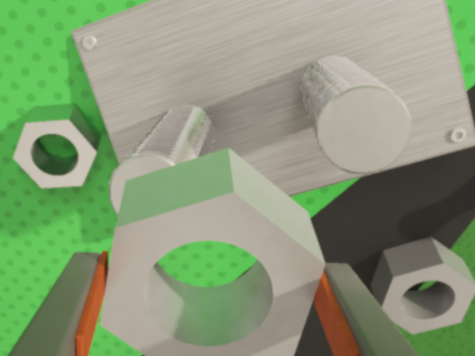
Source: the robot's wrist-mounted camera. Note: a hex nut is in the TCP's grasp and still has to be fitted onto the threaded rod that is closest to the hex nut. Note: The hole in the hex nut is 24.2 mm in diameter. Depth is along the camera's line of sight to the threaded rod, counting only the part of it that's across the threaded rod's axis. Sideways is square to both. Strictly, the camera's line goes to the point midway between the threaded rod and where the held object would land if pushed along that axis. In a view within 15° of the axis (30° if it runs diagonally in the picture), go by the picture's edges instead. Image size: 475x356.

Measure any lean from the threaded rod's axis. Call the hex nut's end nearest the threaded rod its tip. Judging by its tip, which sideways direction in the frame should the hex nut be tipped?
Right
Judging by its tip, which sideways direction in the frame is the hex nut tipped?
Left
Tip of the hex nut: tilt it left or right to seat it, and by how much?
Right by 9°
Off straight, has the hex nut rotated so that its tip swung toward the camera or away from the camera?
Toward the camera
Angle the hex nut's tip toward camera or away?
away
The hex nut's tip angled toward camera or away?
toward
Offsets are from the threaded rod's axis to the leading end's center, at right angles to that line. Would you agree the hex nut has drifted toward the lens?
Yes
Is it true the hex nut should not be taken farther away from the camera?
No
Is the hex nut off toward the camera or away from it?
toward
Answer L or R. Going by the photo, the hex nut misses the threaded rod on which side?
R
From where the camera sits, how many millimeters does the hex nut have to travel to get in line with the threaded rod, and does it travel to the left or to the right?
17.4 mm, to the left
